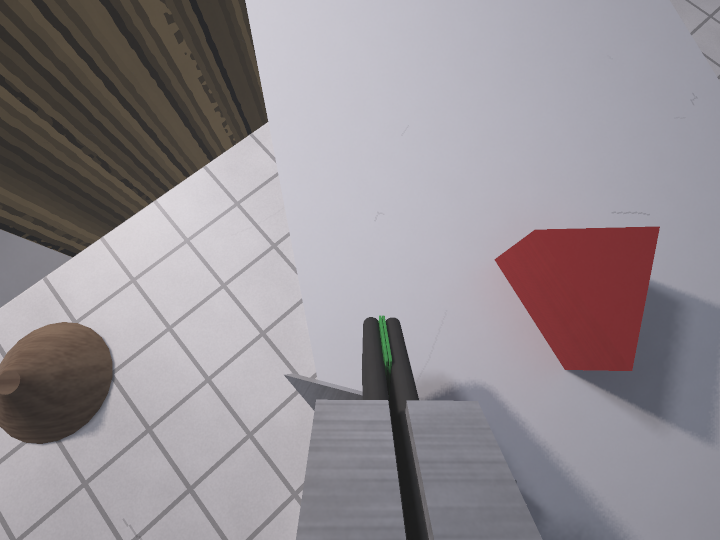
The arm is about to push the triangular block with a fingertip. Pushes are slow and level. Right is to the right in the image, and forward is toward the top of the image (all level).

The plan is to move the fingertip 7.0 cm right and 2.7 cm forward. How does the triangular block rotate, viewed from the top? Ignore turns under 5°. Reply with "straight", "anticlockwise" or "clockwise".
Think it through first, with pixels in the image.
The push goes from [380, 345] to [571, 270].
In the image, it goes mostly right.
The center of mass is at [575, 284]. Projected to the push's height, it's at [584, 280].
The push's line passes above the center of mass.
Pushing right, above the center of mass, turns it clockwise.
Answer: clockwise

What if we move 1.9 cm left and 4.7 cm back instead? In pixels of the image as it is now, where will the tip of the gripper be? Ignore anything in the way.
[318, 506]

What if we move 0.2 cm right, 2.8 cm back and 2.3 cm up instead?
[396, 454]
